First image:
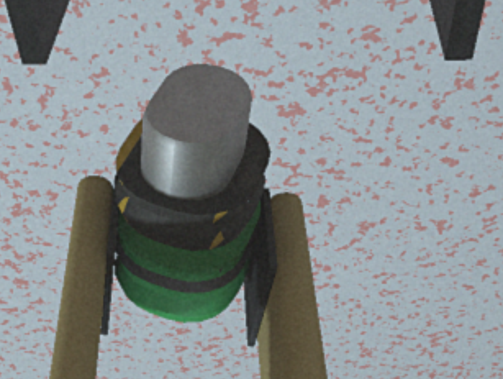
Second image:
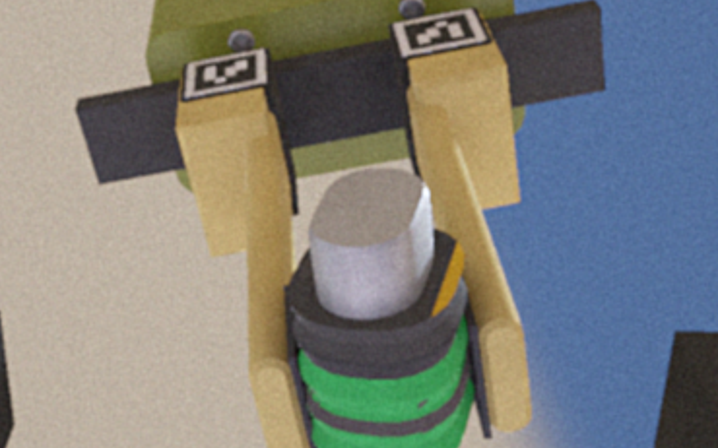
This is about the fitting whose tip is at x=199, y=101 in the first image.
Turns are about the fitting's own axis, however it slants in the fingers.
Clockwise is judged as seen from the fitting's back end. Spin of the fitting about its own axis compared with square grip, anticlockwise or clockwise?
Anticlockwise
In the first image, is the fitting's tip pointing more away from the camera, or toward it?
Toward
